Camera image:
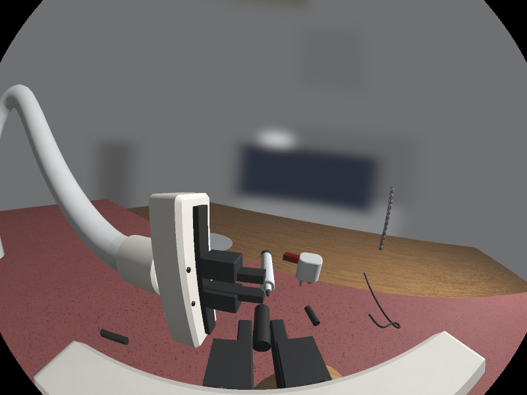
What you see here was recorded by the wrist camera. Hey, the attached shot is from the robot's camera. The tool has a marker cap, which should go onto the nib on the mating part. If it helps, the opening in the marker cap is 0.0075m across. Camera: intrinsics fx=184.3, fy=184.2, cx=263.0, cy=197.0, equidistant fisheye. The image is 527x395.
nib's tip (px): (267, 295)
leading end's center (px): (262, 309)
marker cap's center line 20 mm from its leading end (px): (261, 327)
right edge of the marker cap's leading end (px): (269, 309)
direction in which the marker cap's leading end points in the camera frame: [0.00, -0.05, 1.00]
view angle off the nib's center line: 34 degrees
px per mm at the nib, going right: 1.3
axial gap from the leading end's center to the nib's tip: 16.0 mm
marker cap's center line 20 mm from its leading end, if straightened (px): (261, 327)
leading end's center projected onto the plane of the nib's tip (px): (262, 297)
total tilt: 0 degrees
